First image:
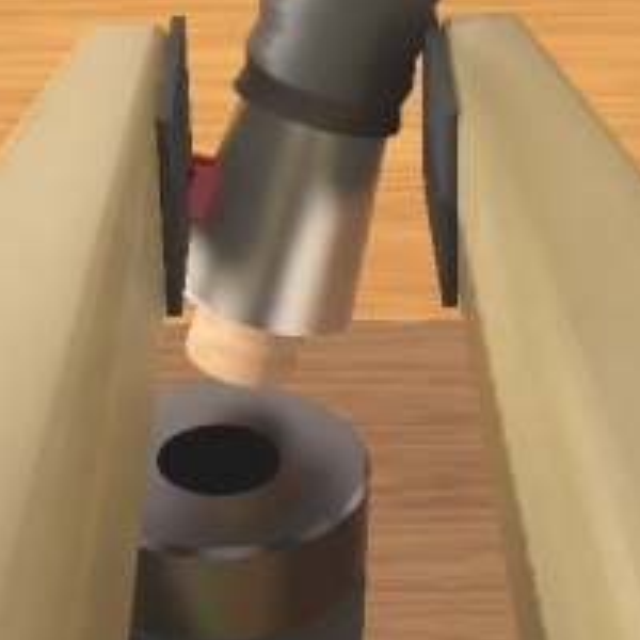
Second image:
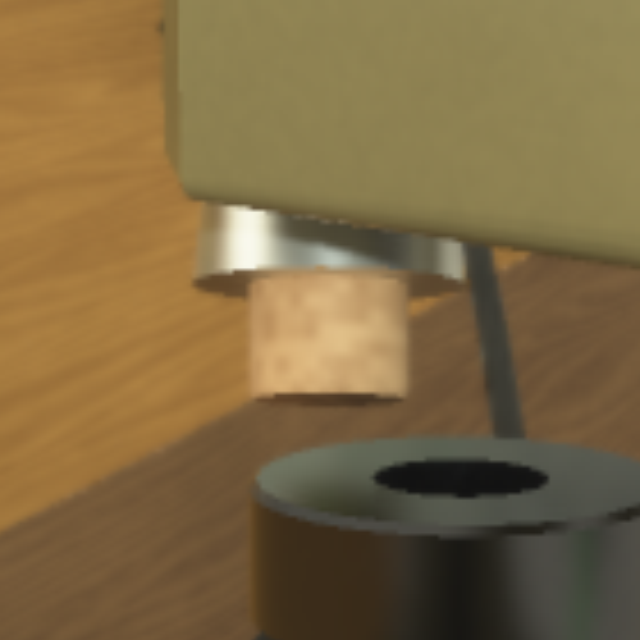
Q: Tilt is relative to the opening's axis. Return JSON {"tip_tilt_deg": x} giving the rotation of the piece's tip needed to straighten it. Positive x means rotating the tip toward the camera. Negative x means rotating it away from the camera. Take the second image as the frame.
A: {"tip_tilt_deg": -16}

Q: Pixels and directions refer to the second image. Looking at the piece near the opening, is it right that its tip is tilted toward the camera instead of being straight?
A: Yes

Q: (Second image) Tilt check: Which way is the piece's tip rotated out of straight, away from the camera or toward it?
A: The tip is rotated 16° toward the camera.

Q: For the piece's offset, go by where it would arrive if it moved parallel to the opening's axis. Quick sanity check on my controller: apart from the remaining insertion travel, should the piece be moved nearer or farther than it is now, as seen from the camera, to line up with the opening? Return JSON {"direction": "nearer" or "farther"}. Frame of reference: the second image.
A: {"direction": "nearer"}

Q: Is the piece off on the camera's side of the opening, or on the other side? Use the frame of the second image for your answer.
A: the other side

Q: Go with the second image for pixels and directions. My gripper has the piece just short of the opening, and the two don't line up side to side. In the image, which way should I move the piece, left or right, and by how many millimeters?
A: Right, 6.1 mm
